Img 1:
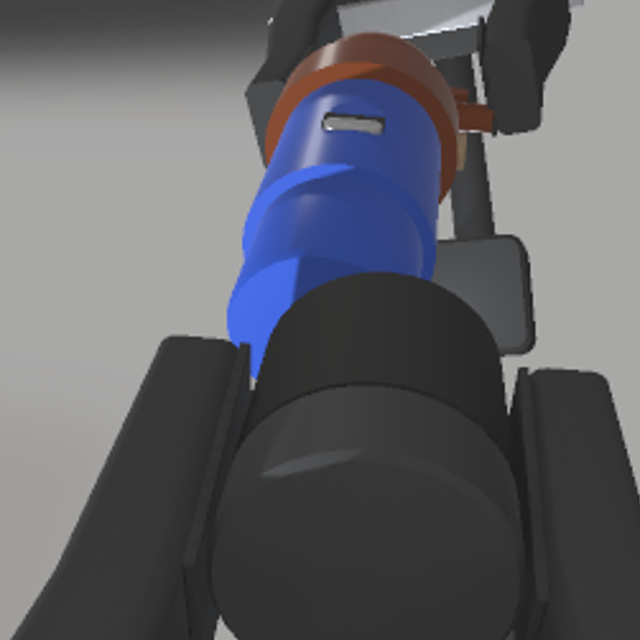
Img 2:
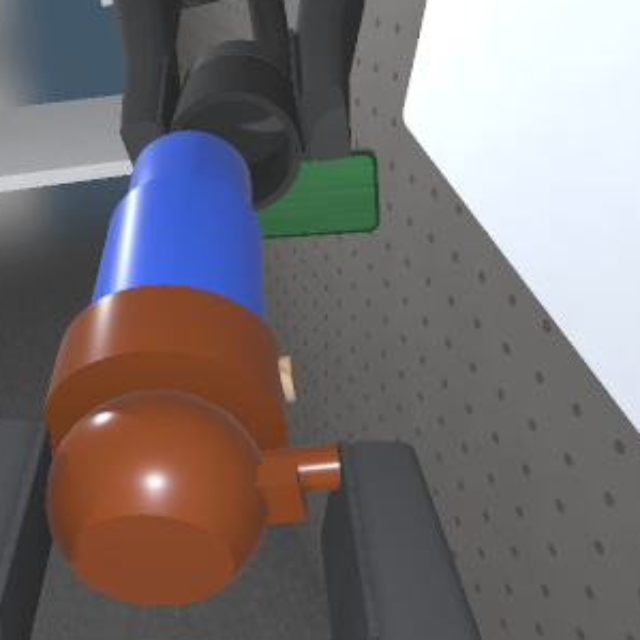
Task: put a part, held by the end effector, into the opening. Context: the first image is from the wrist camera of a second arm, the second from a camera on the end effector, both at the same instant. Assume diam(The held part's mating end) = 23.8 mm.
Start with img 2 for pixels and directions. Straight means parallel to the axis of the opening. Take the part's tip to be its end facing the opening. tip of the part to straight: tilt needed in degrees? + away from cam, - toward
+3°
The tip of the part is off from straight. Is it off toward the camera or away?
toward
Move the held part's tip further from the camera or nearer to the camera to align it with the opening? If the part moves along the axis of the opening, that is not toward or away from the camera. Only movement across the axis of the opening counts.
nearer
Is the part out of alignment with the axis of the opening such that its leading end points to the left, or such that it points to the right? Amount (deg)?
left, 3°
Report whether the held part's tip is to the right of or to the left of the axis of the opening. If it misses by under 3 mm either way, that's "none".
left
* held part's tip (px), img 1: x=319, y=335
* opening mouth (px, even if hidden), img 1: x=382, y=378
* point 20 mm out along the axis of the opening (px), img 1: x=389, y=293
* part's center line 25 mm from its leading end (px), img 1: x=342, y=234
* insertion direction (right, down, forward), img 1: [-0.05, 0.39, -0.92]
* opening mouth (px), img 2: x=233, y=155
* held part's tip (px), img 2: x=191, y=181
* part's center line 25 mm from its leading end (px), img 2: x=183, y=257
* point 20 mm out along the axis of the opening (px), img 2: x=227, y=204
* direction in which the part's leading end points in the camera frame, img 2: [0.06, -0.64, 0.77]
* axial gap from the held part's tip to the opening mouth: 7.5 mm
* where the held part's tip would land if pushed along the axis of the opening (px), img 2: x=195, y=163
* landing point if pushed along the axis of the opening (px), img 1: x=312, y=369
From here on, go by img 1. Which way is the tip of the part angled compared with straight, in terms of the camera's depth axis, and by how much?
Away from the camera, 4°
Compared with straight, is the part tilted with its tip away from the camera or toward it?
It's tilted with its tip away from the camera.
